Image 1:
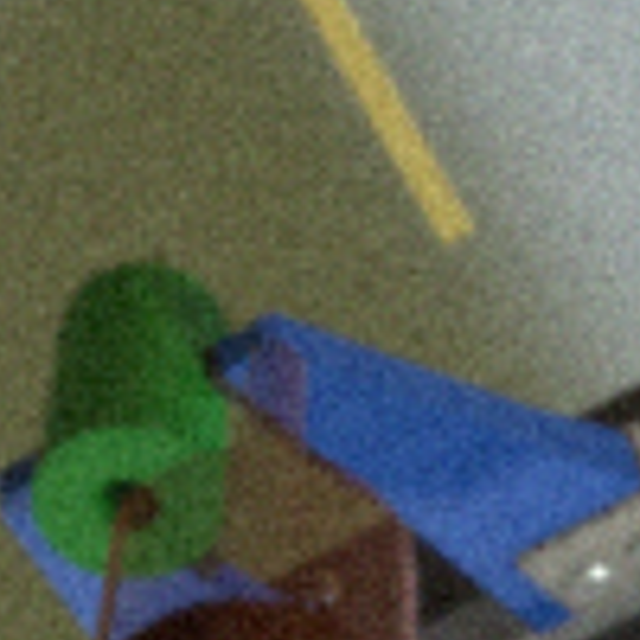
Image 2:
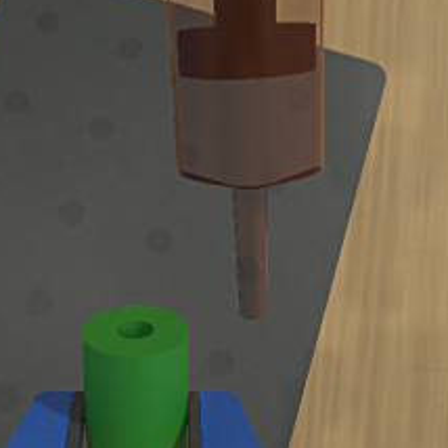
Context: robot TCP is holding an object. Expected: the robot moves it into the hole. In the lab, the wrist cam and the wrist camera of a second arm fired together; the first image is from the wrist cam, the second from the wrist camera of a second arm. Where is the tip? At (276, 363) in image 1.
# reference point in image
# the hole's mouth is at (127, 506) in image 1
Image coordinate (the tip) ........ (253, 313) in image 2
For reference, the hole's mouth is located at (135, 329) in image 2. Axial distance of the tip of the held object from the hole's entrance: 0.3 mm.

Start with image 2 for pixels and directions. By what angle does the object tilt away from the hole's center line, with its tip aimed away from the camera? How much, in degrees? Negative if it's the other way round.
1.1
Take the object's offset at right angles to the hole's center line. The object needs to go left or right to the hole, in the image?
Left
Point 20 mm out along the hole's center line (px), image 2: (133, 203)
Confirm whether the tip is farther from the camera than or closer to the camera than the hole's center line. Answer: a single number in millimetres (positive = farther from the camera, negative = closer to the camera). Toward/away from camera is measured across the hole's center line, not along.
5
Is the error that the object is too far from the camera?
Yes
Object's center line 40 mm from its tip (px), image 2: (246, 58)
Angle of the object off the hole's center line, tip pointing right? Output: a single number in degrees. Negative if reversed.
3.3
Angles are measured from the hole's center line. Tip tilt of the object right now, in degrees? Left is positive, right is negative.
-3.3°
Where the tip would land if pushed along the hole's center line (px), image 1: (276, 361)
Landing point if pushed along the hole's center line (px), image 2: (253, 315)
